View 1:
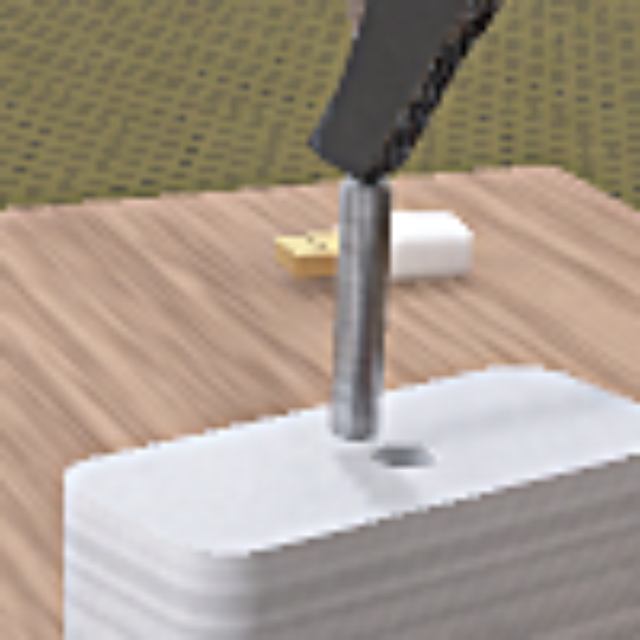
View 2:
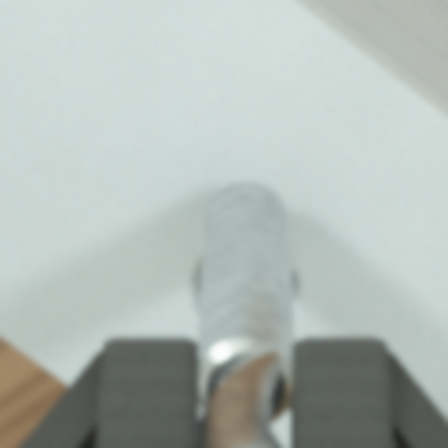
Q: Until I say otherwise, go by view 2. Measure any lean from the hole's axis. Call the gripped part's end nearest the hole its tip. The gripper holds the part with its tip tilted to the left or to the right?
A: The tip is tilted to the left.
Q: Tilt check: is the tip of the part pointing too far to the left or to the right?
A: left
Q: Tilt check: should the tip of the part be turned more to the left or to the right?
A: right
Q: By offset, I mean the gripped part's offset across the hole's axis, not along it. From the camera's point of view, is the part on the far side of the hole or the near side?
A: The near side
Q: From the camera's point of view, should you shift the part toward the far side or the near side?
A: The far side
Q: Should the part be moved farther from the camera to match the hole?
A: Yes
